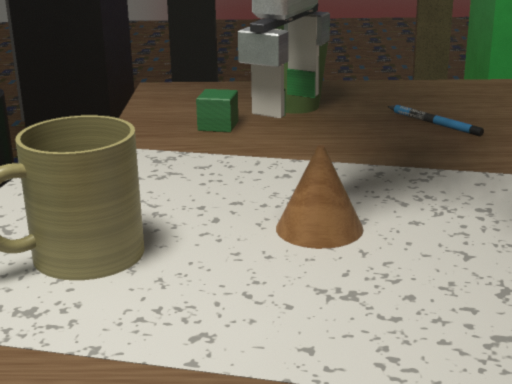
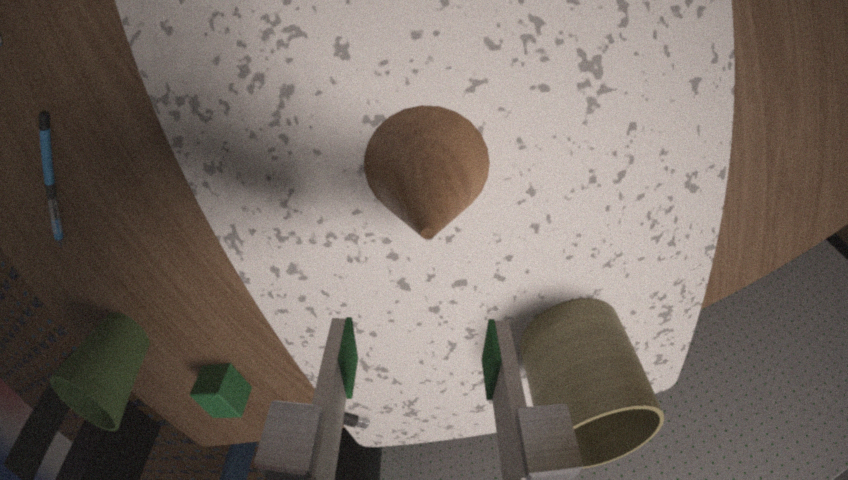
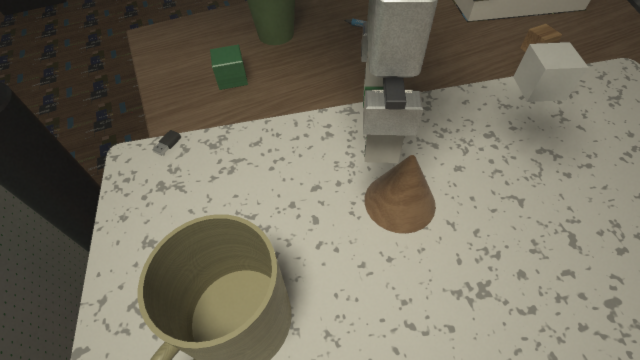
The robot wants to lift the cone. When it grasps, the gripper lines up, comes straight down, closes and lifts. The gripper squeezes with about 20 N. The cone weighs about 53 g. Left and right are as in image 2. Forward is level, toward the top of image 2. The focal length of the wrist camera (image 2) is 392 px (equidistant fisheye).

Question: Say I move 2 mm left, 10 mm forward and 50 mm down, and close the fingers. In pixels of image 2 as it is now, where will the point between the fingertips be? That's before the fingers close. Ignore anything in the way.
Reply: (416, 243)

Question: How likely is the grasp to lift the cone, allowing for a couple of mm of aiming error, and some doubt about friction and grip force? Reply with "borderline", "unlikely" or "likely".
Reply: unlikely

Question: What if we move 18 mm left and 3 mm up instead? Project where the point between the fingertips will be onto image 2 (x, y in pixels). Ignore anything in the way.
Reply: (372, 344)

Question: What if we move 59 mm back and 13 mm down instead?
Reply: (421, 398)

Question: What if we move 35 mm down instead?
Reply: (420, 281)

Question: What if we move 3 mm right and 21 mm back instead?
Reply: (427, 373)
